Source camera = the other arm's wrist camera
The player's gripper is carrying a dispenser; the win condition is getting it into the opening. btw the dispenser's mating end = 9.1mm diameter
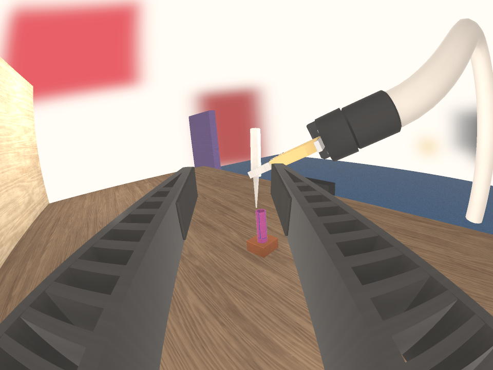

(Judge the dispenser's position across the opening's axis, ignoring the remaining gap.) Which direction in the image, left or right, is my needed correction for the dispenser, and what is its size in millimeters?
Right, 6.3 mm

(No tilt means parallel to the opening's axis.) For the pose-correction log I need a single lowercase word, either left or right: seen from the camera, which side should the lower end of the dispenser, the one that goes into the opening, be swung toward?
right

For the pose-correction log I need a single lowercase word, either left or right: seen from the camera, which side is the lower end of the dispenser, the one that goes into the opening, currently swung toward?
left

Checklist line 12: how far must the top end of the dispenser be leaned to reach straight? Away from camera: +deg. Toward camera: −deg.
-10°

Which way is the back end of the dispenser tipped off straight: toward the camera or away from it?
The back end is tipped away from the camera.
